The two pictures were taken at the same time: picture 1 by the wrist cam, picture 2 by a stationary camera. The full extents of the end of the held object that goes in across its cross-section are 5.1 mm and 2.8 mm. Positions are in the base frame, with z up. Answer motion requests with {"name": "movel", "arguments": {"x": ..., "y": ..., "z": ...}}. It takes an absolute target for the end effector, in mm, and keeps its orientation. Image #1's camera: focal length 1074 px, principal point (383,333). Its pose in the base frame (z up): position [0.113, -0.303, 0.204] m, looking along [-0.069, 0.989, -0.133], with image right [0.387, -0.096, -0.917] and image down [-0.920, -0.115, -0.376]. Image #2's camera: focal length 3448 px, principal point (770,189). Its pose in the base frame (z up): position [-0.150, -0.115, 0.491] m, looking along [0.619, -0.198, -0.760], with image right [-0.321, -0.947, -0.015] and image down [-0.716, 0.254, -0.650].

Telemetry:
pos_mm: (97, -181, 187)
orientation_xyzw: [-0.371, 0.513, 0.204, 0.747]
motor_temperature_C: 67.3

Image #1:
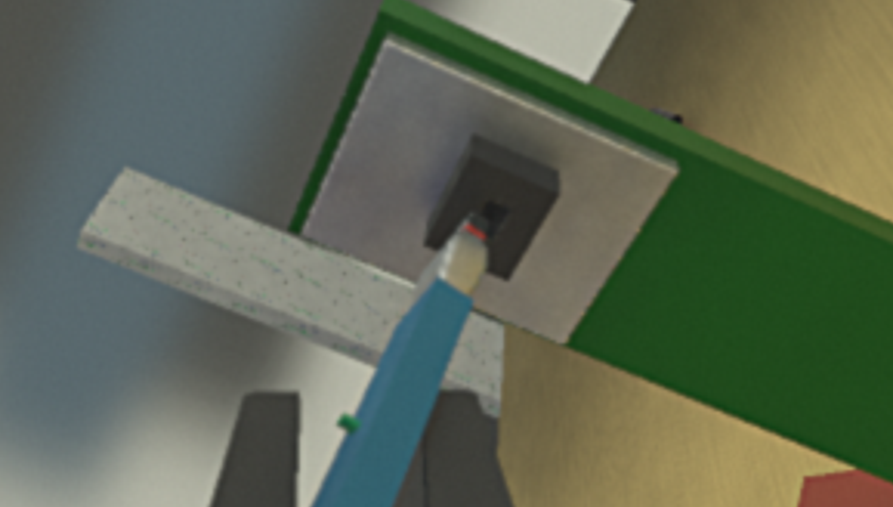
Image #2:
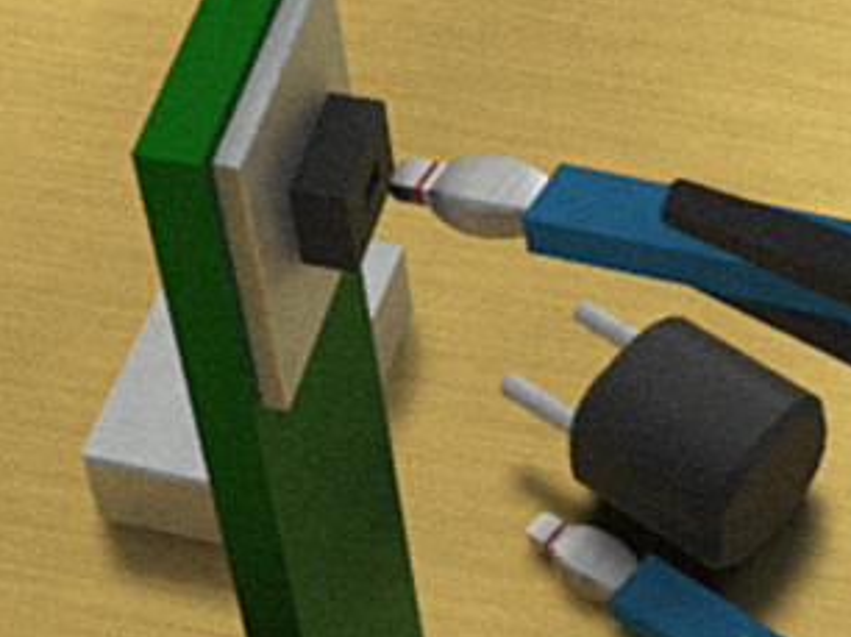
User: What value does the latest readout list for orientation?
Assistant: [-0.371, 0.513, 0.204, 0.747]
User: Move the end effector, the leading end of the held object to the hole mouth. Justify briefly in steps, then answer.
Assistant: Now at (97, -181, 187)
Move by (2, 3, -3)
x: 97 + 2 = 99
y: -181 + 3 = -178
z: 187 - 3 = 184
Answer: {"name": "movel", "arguments": {"x": 99, "y": -178, "z": 184}}
